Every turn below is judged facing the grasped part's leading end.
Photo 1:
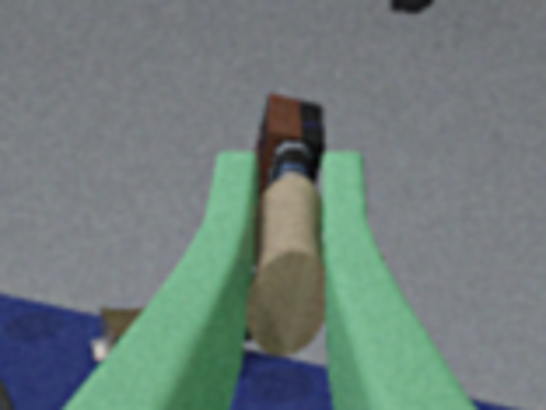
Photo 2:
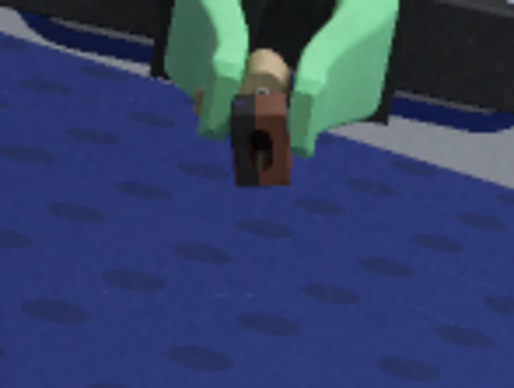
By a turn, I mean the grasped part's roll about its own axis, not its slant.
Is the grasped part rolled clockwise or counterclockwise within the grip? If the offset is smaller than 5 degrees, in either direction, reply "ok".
Counterclockwise
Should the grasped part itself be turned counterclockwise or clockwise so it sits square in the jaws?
Clockwise
